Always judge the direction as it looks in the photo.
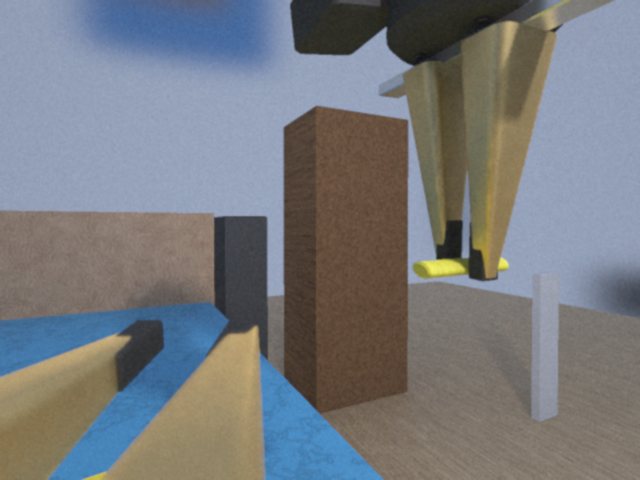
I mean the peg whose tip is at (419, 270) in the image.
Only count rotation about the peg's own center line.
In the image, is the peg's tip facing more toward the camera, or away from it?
toward

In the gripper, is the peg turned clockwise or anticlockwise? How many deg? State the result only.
clockwise, 5.9°

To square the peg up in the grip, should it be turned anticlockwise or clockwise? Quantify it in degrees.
anticlockwise, 5.9°
